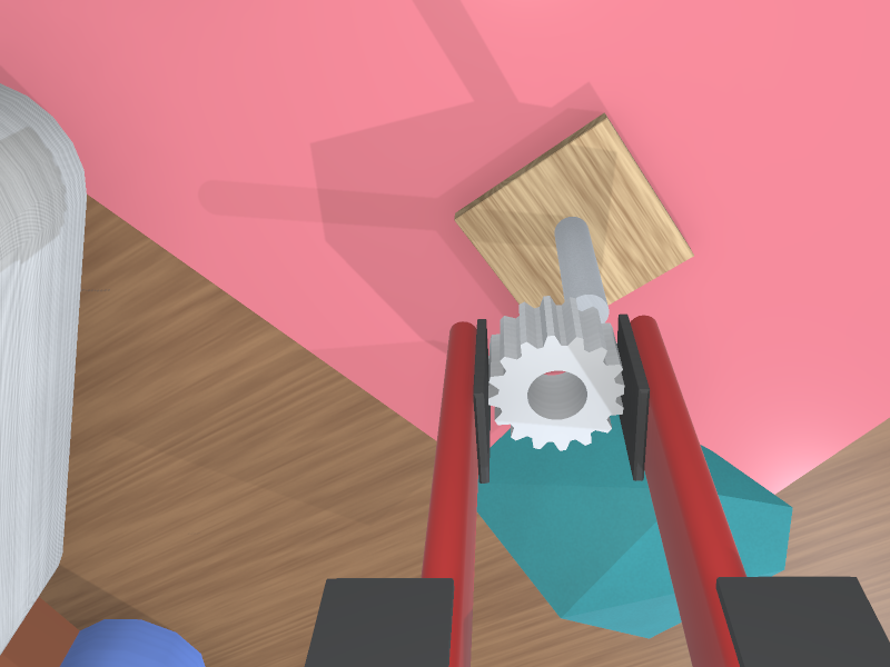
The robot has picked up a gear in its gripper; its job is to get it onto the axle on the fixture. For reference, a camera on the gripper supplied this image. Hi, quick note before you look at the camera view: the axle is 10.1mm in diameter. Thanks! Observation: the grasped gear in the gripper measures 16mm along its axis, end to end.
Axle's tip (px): [587, 313]
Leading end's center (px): [552, 352]
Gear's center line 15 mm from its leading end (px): [557, 394]
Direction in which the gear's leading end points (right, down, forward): [0.06, -0.50, 0.86]
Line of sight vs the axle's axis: 29°
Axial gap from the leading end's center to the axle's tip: 29 mm
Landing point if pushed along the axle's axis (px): [545, 288]
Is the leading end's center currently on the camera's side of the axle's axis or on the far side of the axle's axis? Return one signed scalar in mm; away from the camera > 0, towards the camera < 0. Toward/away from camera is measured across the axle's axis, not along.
-8
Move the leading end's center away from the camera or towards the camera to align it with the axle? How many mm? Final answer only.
Away, 8 mm
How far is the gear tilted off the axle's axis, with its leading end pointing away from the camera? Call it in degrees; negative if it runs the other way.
0
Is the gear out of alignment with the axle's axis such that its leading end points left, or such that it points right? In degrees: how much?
0°
